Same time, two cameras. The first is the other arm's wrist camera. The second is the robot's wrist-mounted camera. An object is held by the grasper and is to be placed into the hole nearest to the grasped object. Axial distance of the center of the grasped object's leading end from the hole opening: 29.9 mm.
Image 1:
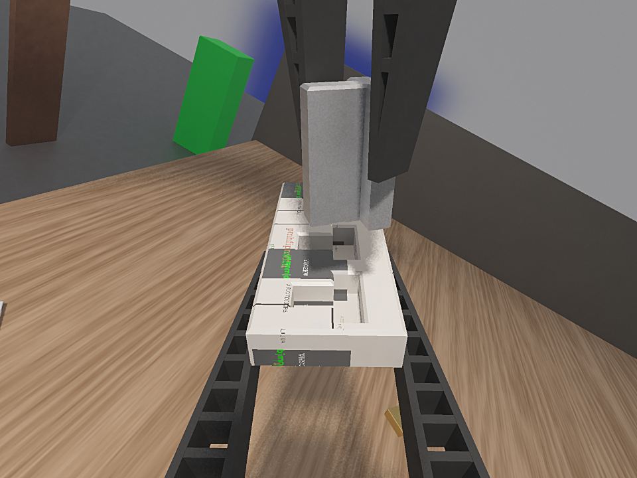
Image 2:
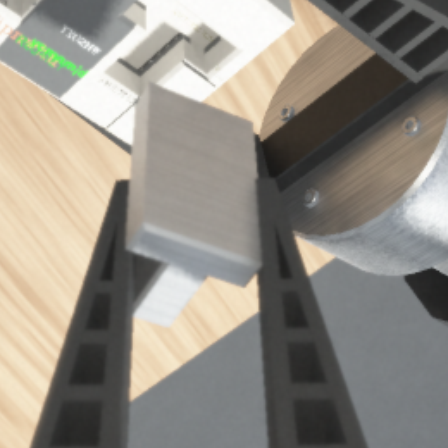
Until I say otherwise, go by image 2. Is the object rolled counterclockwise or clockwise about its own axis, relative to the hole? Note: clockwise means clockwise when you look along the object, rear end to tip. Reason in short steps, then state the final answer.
Across its tip, its midline runs from (129, 121) to (222, 156)
Matched to the hole, that would run from (137, 111) to (213, 165)
So it's rolled about 17° counterclockwise
Answer: counterclockwise

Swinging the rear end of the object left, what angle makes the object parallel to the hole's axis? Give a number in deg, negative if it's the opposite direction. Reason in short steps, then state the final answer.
Tip at (176, 138)
30 mm back along its center line: (175, 257)
If it were straight, that would be at (183, 261)
The difference has a component of 7.2 px left
At about 6.07 px/mm, that's 7.2 / 6.07 = 1.2 mm
Its rear end leans asin(1.2 / 30) = 2° that way, so its tip points right
Answer: -2

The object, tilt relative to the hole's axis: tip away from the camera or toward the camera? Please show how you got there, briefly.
If it were straight, the object would be seen about 42° from end-on
It's seen about 40° from end-on
Its rear end leans 42 - 40 = 2° toward the camera, so its tip points away from the camera
Answer: away

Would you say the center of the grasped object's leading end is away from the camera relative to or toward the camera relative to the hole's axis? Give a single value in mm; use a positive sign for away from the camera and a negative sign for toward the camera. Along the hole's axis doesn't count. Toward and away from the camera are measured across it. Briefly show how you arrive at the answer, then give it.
Image 2: tip at (176, 138), hole at (158, 55)
Image 1: tip at (341, 217), hole at (326, 294)
Let g be the gap along the axis, d the offset away from image 2's camera, and s the offset to the right in image 2
s ≈ 3.0 mm
In image 2 it looks 15.7 mm out along the axis: 0.61 g + 0.79 d - 0.01 s = 15.7
In image 1 it looks 22.2 mm out along the axis: 0.74 g - 0.47 d - 0.48 s = 22.2
Solving: g = 29.9 mm, d = -3.2 mm
Answer: -3.2

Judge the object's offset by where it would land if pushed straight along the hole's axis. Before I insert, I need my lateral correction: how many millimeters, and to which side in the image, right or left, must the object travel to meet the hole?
3.0 mm, left

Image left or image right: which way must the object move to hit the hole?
Image left
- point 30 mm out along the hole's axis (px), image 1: (327, 217)
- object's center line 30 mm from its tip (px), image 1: (344, 110)
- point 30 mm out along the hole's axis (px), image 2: (161, 151)
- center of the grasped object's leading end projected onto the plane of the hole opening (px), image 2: (172, 42)
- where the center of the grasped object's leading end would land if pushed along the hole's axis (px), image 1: (339, 294)
